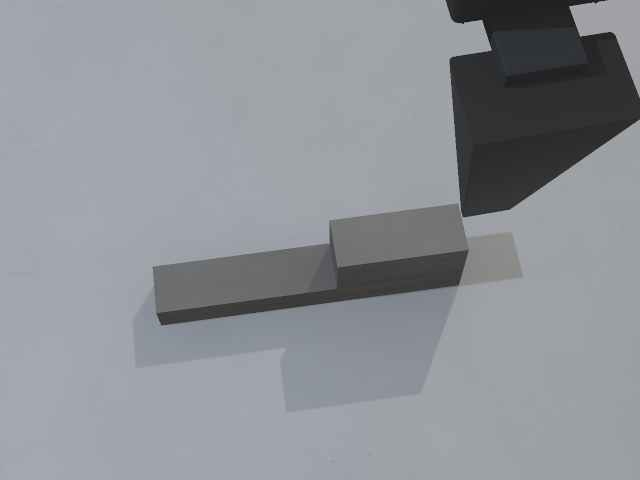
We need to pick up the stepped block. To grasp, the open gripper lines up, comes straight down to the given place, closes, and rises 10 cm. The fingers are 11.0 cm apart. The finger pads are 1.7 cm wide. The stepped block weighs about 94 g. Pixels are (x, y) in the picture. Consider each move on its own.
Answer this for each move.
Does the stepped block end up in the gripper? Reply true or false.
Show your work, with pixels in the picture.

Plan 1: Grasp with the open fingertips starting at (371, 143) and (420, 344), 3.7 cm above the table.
Way in: clear.
The fingers overlap it by 0.5 cm from their tips.
Width at the pads: 2.5 cm
Once gripped, the pads press on it head-on.
Weight: about 94 g
Center of mass: (341, 264), 2.6 cm horizontally from the middle of where it's gripped
The pads can hold that.
Answer: true

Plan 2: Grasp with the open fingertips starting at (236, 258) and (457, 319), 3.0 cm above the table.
Way in: clear.
The fingers overlap it by 1.1 cm from their tips.
They meet a corner or a slope.
That's too steep for friction to hold.
Answer: false

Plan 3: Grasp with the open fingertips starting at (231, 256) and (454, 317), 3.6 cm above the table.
Way in: clear.
The fingers overlap it by 0.6 cm from their tips.
They only catch its edge, so the first finger pushes it aside.
Answer: false

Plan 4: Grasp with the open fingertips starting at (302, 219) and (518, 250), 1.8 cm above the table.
Way in: clear.
The fingers overlap it by 2.4 cm from their tips.
Width at the pads: 6.6 cm
Once gripped, the pads press on it about 10° from head-on.
Weight: about 94 g
Center of mass: (341, 264), 3.9 cm horizontally from the middle of where it's gripped
The pads can hold that.
Answer: true

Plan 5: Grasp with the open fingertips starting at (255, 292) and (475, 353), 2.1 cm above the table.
Way in: clear.
Between the pads: nothing. They close 0.5 cm short of it.
Answer: false

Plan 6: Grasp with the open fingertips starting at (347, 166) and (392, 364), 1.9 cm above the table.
Way in: clear.
The fingers overlap it by 2.3 cm from their tips.
Width at the pads: 2.5 cm
Once gripped, the pads press on it head-on.
Weight: about 94 g
Center of mass: (341, 264), 1.4 cm horizontally from the middle of where it's gripped
The pads can hold that.
Answer: true

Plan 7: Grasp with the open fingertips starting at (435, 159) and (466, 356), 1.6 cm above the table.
Way in: clear.
The fingers overlap it by 2.6 cm from their tips.
Width at the pads: 2.5 cm
Once gripped, the pads press on it head-on.
Weight: about 94 g
Center of mass: (341, 264), 5.5 cm horizontally from the middle of where it's gripped
The pads can hold that.
Answer: true

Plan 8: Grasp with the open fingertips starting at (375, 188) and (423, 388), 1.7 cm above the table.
Way in: clear.
The fingers overlap it by 2.5 cm from their tips.
Width at the pads: 2.7 cm
Once gripped, the pads press on it head-on.
Weight: about 94 g
Center of mass: (341, 264), 2.6 cm horizontally from the middle of where it's gripped
The pads can hold that.
Answer: true
